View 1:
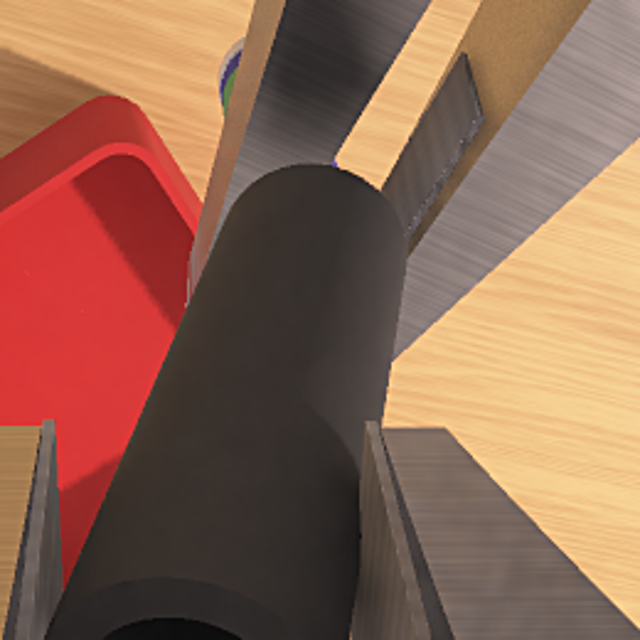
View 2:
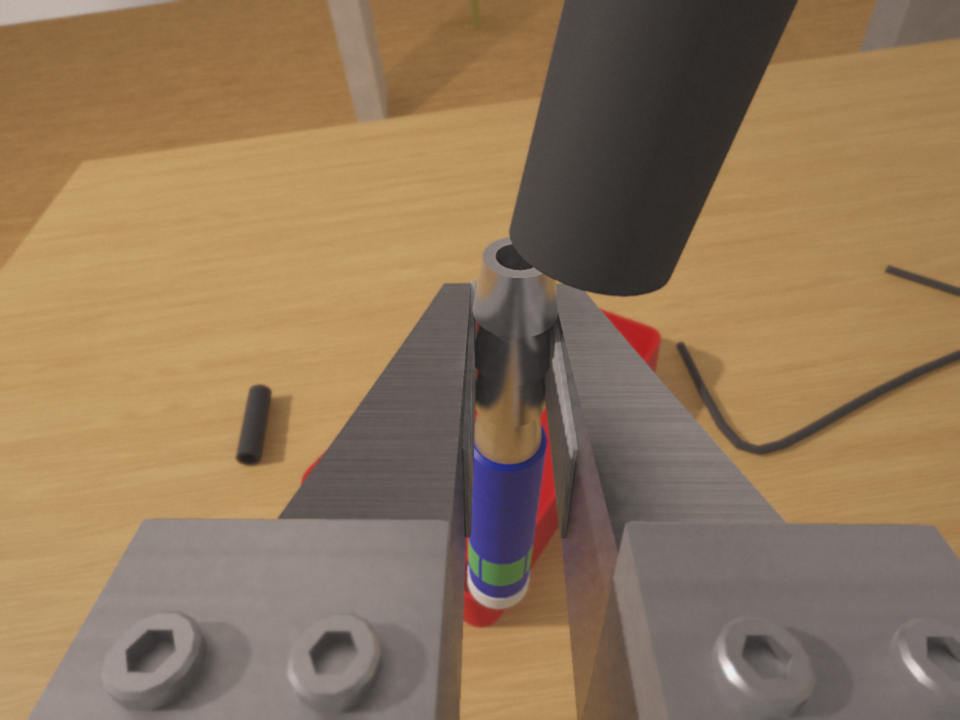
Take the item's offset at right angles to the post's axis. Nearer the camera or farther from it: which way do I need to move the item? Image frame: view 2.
Farther from it.
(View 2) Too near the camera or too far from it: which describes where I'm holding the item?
Too near the camera.
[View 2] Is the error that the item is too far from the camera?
No
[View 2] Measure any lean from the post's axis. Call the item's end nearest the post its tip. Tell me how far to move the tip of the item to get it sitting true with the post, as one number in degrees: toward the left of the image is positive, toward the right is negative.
-10°
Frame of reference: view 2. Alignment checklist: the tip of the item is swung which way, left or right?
left
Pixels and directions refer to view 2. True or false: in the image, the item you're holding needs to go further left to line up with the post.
True
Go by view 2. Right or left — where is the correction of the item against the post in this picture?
Left
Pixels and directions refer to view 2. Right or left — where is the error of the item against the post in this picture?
Right
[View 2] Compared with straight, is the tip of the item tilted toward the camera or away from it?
The tip is tilted 6° toward the camera.
